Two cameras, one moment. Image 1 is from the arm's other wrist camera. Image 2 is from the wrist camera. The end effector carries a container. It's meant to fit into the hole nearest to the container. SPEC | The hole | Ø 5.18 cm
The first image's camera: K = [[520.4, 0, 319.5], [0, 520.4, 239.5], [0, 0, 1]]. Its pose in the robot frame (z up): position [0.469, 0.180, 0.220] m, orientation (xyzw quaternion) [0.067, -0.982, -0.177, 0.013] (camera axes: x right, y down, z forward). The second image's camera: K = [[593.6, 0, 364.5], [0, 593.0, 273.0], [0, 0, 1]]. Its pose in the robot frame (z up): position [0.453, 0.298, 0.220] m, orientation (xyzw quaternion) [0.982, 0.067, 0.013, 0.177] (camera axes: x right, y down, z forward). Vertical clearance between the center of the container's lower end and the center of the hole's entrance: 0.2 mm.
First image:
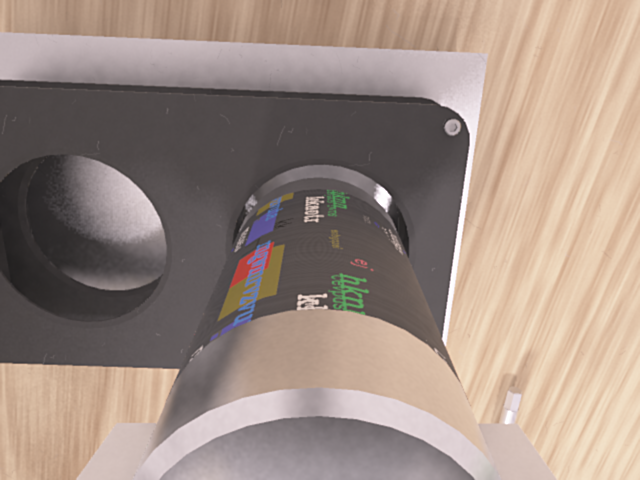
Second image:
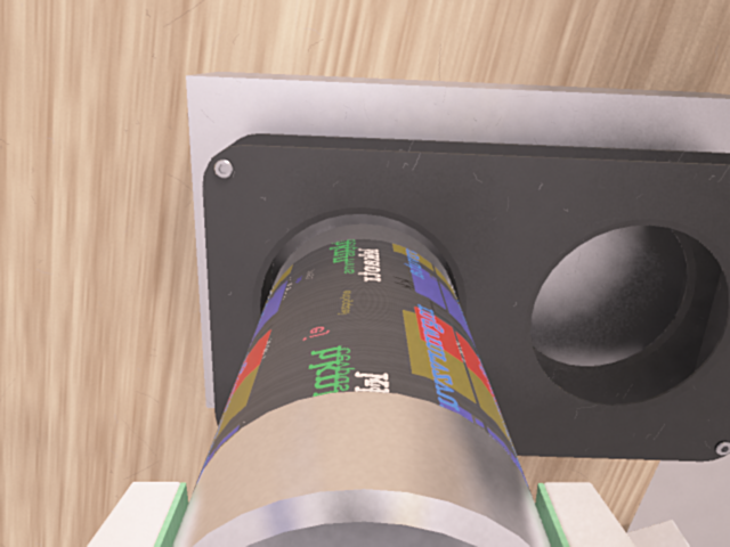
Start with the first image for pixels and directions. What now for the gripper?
It's lined up and straight, so push it straight in.
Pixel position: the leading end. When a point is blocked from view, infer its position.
(318, 255)
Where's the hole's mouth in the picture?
(320, 253)
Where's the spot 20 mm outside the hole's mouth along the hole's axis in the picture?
(321, 282)
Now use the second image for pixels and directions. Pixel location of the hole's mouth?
(359, 312)
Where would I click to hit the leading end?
(362, 310)
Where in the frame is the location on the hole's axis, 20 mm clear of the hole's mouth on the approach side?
(358, 348)
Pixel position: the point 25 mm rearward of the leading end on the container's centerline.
(362, 356)
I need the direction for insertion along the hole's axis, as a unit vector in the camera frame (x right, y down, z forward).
[0.00, -0.35, 0.94]
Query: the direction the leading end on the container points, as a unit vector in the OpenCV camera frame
[0.00, -0.35, 0.94]
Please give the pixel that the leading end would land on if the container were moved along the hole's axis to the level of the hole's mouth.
(362, 309)
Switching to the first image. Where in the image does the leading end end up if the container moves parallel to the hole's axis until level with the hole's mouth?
(318, 255)
